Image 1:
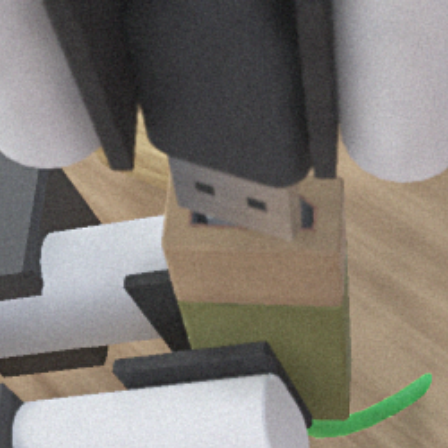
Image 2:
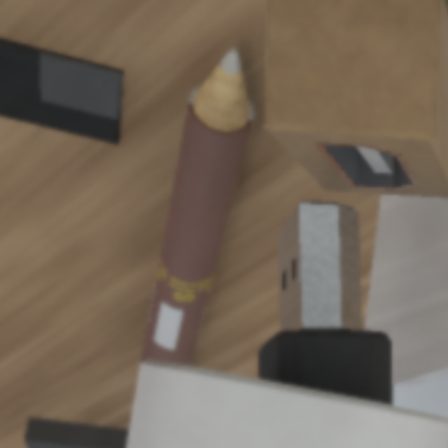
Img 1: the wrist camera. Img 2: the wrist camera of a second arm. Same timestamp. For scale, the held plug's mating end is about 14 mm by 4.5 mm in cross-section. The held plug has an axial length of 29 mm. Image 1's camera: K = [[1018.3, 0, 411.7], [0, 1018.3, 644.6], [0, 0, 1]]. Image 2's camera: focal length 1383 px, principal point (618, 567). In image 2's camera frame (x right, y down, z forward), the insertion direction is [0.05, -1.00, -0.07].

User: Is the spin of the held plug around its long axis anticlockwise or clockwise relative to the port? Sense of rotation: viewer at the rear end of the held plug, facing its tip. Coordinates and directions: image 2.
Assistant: clockwise
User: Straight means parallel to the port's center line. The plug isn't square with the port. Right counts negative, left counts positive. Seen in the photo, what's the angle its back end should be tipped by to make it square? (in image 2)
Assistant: 4°
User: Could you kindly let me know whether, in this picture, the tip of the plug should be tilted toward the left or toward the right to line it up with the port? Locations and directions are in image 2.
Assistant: The tip should be tilted toward the right.
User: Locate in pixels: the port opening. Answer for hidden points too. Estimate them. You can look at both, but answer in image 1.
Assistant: (253, 209)
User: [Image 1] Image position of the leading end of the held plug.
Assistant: (243, 211)
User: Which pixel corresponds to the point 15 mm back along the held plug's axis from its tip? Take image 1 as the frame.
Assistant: (226, 96)
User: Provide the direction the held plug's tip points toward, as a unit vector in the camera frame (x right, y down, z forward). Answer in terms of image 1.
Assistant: [-0.04, 0.38, 0.93]
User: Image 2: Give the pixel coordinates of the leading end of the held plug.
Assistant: (317, 218)
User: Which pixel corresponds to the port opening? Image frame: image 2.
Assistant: (372, 168)
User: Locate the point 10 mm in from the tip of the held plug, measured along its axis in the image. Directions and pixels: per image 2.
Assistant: (321, 353)
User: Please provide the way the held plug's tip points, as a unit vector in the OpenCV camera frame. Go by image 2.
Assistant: [-0.01, -1.00, -0.08]
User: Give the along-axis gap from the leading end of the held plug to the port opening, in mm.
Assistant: 4.0 mm
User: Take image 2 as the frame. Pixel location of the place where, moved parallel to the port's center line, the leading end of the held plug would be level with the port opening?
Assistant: (319, 163)
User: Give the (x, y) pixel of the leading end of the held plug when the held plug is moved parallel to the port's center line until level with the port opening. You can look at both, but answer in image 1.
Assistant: (247, 236)
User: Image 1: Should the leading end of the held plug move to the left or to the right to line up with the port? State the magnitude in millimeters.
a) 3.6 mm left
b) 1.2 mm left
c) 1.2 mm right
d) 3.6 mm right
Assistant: c
